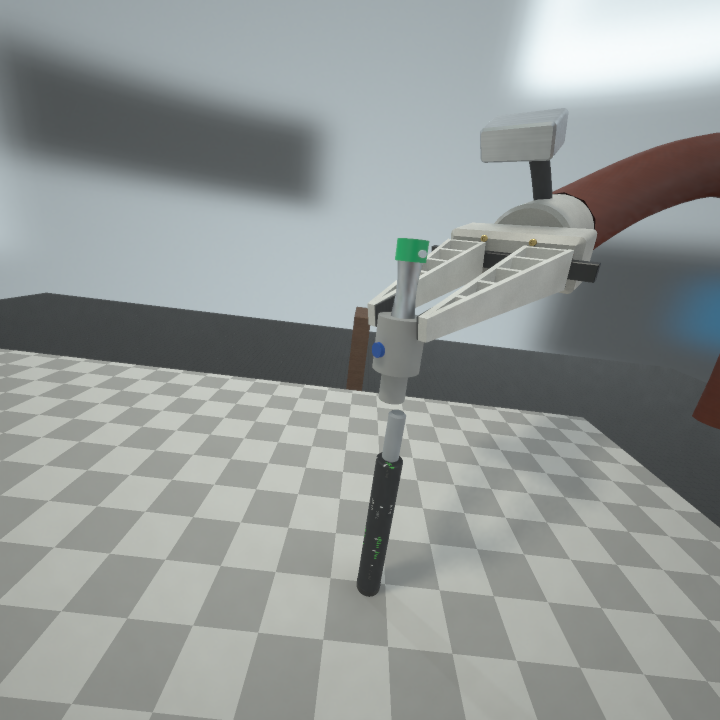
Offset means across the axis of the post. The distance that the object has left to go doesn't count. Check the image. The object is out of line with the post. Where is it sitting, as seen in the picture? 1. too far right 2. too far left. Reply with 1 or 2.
2
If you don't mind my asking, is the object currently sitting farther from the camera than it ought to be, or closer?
farther
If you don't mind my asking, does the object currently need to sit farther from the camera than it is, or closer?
closer
